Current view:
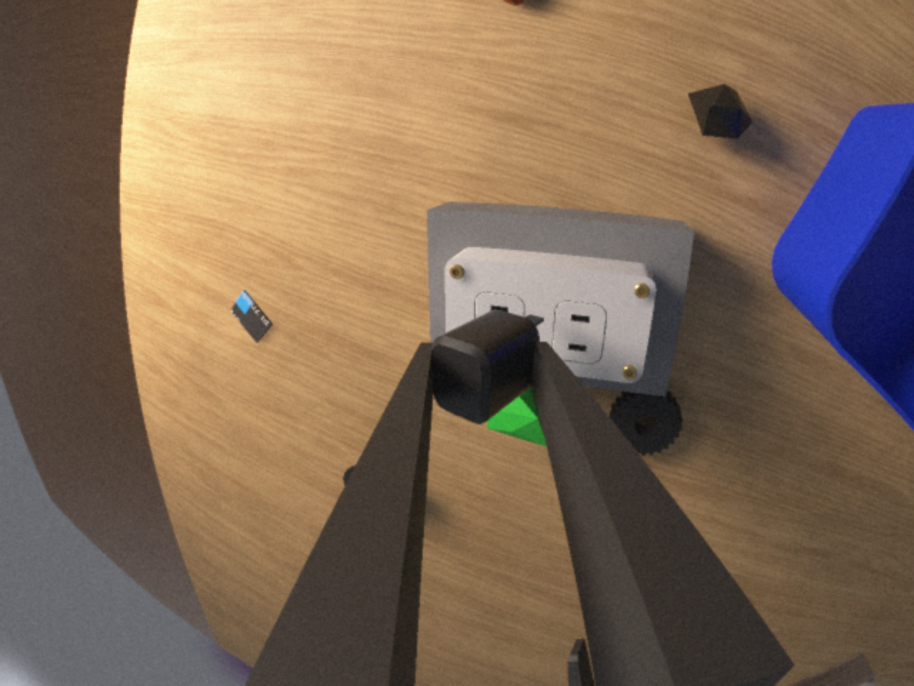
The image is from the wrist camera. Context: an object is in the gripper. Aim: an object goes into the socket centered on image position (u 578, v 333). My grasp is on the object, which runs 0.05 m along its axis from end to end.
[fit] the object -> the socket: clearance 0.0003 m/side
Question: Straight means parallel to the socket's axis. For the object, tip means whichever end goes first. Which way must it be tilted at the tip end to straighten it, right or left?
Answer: left

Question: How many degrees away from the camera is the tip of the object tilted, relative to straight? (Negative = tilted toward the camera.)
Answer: -4°

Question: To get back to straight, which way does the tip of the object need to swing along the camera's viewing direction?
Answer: Away from the camera

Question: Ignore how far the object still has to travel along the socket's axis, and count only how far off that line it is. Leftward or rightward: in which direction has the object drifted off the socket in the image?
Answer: Leftward

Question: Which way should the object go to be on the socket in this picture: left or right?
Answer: right

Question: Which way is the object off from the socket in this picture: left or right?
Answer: left
